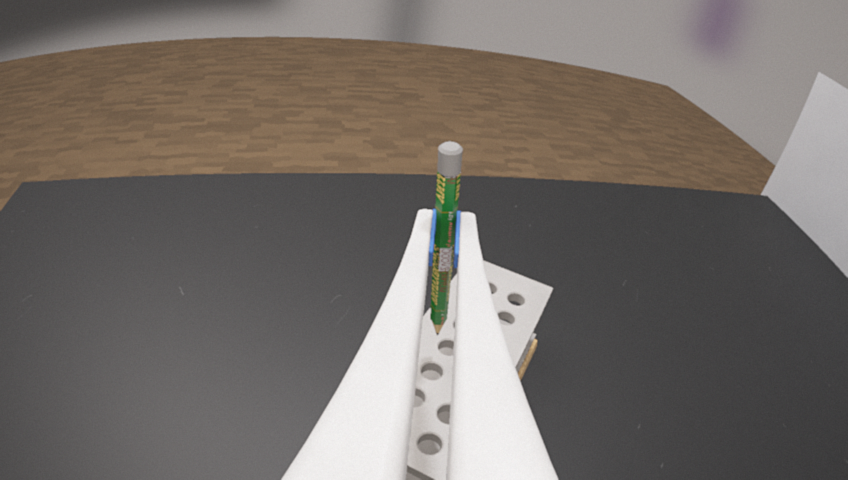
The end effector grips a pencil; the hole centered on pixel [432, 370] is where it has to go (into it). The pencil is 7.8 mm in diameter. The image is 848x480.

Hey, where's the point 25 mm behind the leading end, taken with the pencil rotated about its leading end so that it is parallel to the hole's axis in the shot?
[443, 296]

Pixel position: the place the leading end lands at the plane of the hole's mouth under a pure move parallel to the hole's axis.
[434, 352]

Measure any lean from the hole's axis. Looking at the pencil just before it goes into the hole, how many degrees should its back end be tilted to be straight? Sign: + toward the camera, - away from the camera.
-6°

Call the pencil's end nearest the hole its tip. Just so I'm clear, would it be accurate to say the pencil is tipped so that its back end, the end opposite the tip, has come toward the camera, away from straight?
Yes

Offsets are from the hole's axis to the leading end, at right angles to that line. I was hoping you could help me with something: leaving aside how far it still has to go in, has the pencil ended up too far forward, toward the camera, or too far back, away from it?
back

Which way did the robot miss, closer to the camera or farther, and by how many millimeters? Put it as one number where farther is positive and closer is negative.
+11.5 mm

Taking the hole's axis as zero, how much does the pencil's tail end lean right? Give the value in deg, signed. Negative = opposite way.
-3

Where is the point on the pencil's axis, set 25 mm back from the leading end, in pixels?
[439, 301]

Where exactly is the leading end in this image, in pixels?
[437, 335]
